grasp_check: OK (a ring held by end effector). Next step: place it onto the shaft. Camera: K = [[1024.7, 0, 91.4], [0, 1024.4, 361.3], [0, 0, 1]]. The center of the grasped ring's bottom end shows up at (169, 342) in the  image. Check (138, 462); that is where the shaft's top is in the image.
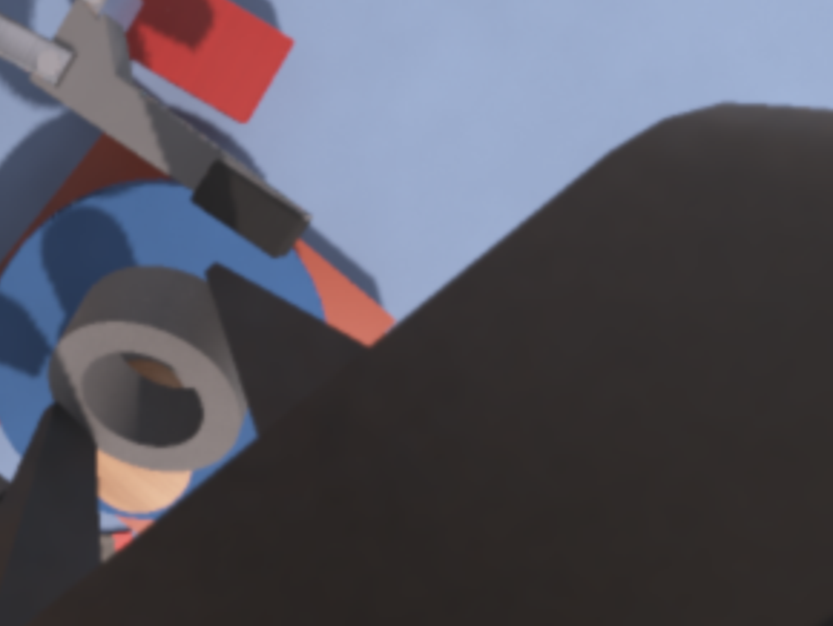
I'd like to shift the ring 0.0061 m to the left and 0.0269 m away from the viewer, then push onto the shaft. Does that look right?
Not yet. Swing the ring's rear end 18 degrees to the right and 29 degrees toward the viewer, pivoting on its leading end. Then make that move, and guide it straight on.
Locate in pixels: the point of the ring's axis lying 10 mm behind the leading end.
(152, 377)
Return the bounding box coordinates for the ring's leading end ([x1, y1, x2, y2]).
[80, 264, 263, 412]
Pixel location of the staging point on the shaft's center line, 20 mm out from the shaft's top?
(137, 499)
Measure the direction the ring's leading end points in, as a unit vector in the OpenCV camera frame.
[0.35, -0.65, 0.68]
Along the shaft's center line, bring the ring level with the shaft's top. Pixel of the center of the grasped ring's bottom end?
(168, 331)
